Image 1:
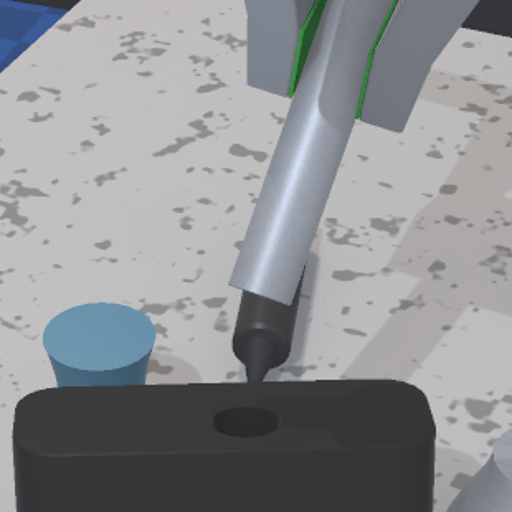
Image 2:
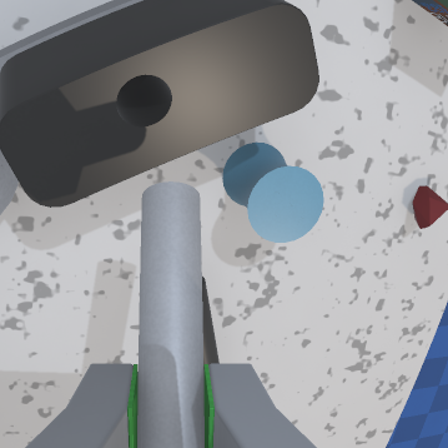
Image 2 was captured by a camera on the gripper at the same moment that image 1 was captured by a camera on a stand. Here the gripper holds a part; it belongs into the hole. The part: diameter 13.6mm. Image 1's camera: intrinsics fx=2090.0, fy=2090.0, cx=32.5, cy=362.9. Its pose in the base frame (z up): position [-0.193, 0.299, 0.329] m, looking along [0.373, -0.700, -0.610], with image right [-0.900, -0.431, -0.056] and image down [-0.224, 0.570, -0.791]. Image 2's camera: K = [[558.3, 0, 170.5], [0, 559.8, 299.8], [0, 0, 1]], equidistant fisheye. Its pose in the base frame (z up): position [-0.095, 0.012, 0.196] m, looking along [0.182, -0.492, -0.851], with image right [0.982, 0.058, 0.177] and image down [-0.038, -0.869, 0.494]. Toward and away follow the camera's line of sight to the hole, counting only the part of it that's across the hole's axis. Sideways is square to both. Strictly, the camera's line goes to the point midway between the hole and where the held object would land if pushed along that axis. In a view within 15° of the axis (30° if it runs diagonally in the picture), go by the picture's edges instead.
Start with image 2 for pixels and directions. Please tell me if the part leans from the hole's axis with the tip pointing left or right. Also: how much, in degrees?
right, 23°
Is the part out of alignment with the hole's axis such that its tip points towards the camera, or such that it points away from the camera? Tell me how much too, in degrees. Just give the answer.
towards, 20°
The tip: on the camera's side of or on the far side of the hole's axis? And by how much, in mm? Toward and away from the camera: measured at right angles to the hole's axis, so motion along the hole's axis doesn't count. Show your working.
Image 2: tip at [170, 197], hole at [144, 101]
Image 1: tip at [259, 295], hole at [245, 421]
Let g be the gap along the axis, d the offset away from image 2's camera, and s the offset to the right in image 2
s ≈ -5.2 mm
In image 2 it looks 22.5 mm out along the axis: 0.43 g + 0.9 d + 0.04 s = 22.5
In image 1 it looks 26.2 mm out along the axis: 0.9 g + 0.43 d - 0.06 s = 26.2
Solving: g = 21.7 mm, d = 14.9 mm
Final answer: far side, 14.9 mm
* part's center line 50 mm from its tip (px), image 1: [339, 64]
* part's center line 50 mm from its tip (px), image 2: [170, 412]
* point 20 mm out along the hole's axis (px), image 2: [163, 134]
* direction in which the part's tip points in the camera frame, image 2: [0.00, -0.94, 0.34]
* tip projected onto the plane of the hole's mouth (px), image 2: [150, 154]
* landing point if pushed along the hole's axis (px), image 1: [259, 389]
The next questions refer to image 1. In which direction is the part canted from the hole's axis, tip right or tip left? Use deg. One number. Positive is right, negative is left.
-19
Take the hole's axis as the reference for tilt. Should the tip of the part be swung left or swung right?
It should be swung right.
